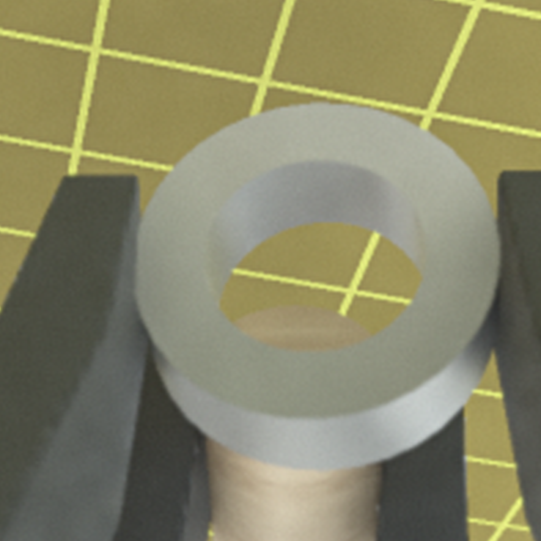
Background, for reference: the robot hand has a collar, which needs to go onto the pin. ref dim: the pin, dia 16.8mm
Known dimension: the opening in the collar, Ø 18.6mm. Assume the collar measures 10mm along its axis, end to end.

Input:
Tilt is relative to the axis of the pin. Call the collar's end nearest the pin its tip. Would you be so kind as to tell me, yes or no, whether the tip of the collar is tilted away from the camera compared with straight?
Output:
Yes
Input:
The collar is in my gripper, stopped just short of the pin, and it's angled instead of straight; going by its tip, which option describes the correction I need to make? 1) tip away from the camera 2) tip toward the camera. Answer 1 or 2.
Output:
2
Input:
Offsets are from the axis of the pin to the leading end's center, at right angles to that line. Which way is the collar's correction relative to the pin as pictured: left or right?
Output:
Left
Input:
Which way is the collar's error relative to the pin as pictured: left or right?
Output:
Right
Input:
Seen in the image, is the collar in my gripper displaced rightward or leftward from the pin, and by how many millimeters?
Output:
Rightward, 3 mm
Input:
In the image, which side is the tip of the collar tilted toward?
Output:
Right
